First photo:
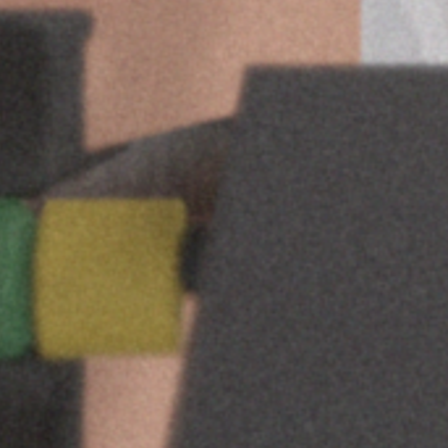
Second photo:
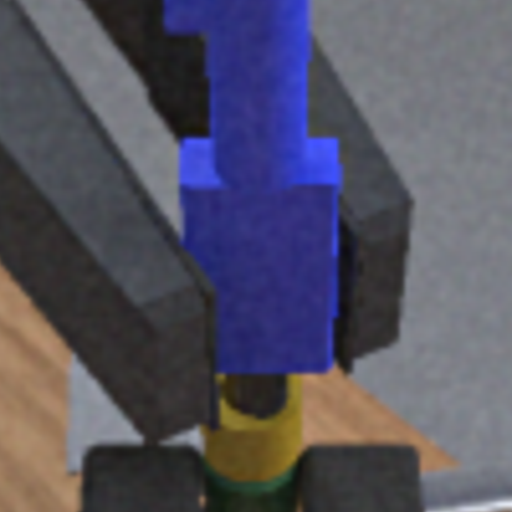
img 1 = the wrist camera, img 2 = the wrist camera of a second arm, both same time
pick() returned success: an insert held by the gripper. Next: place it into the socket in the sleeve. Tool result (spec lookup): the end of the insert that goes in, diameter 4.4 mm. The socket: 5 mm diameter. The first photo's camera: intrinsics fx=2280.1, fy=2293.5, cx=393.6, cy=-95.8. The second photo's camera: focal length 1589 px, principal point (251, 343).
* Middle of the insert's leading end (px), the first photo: (185, 258)
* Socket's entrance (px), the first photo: (179, 277)
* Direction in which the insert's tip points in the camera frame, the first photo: [-1.00, -0.01, 0.02]
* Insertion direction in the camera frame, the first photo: [-1.00, 0.00, 0.00]
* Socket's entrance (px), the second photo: (251, 389)
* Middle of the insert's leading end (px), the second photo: (262, 399)
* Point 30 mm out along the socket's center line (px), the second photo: (251, 128)
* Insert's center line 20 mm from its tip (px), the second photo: (260, 232)
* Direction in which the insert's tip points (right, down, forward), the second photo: [0.01, 0.65, 0.76]
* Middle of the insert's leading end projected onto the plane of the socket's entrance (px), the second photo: (262, 401)
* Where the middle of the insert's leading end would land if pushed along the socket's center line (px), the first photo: (181, 258)
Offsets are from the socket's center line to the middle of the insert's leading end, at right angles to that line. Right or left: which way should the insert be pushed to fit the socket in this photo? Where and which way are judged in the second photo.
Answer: It should be pushed to the left.
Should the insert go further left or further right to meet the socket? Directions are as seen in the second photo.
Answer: left
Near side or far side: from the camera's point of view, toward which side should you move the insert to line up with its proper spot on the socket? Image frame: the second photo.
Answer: Far side
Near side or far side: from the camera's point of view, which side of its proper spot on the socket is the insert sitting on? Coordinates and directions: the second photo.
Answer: Near side
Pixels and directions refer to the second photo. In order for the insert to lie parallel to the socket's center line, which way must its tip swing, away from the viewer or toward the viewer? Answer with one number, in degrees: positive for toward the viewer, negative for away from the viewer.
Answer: -1
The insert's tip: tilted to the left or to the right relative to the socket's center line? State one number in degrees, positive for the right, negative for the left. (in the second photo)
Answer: +1
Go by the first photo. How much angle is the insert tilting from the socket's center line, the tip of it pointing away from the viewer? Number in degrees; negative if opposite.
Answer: +1
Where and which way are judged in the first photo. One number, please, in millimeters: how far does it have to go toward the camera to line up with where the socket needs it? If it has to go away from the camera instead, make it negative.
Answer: +1.1 mm
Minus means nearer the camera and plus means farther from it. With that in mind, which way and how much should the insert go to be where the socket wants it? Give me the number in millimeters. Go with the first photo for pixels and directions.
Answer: -1.1 mm
